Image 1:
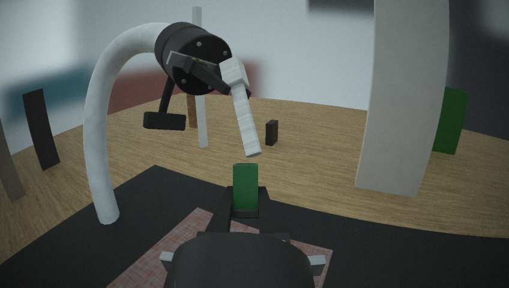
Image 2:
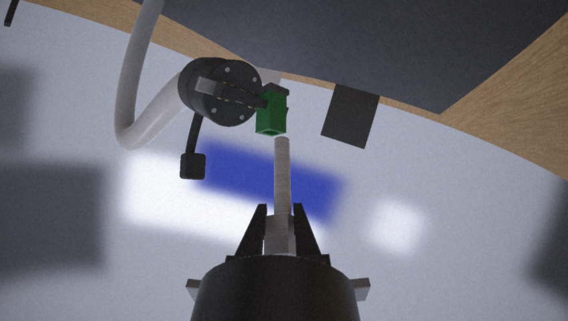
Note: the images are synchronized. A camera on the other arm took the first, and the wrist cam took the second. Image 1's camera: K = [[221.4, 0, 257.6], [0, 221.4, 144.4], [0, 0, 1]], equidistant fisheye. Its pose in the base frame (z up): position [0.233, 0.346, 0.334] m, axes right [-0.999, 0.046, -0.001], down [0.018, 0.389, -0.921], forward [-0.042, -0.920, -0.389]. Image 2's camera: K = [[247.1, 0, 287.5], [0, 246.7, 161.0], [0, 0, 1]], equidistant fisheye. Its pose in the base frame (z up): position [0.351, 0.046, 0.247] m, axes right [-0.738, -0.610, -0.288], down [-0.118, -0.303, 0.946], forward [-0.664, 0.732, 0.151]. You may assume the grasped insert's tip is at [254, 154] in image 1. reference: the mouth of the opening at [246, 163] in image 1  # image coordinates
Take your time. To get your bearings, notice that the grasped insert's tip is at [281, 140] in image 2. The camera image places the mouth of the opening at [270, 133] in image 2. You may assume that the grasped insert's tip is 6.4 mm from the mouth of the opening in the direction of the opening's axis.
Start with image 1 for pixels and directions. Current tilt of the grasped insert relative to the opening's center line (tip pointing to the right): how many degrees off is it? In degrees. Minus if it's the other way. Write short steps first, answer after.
Tip at [254, 154]
50 mm back along its center line: [240, 98]
If it were straight, that would be at [254, 89]
The difference has a component of 14.3 px to the left
At about 1.24 px/mm, that's 14.3 / 1.24 = 11.5 mm
Its tail end leans asin(11.5 / 50) = 13° that way, so its tip points to the right
So: 13
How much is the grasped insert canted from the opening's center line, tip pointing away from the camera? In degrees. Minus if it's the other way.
-17
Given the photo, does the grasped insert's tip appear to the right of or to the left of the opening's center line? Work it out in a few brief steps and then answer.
Tip at [254, 154], opening at [246, 163]
Gap along the axis ≈ 6.4 mm
Pushed straight in, it lands at [254, 163]
Its miss has a component of 7.9 px to the right
Scale that way ≈ 1.35 px/mm
Offset = 7.9 / 1.35 = 5.9 mm
So: Right
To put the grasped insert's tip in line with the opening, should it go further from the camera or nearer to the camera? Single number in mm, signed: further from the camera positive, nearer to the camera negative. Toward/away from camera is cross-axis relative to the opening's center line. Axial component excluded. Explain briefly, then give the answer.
Image 1: tip at [254, 154], opening at [246, 163]
Image 2: tip at [281, 140], opening at [270, 133]
Let g be the gap along the axis, d the offset away from image 1's camera, and s the offset to the right in image 1
s ≈ 5.9 mm
In image 1 it looks 6.9 mm out along the axis: 1.0 g + 0.08 d = 6.9
In image 2 it looks 8.6 mm across the axis (right is positive): 0.62 d + 0.78 s = 8.6
Solving: g = 6.4 mm, d = 6.4 mm
So: -6.4
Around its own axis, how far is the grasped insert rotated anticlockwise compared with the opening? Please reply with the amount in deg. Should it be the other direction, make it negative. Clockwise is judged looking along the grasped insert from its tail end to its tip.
-18
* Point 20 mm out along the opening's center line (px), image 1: [246, 136]
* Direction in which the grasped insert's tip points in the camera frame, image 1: [0.24, 0.93, -0.29]
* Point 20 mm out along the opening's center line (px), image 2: [270, 157]
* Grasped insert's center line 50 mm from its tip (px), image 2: [282, 201]
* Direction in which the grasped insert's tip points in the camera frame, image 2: [-0.02, -0.87, 0.49]
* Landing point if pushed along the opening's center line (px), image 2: [281, 132]
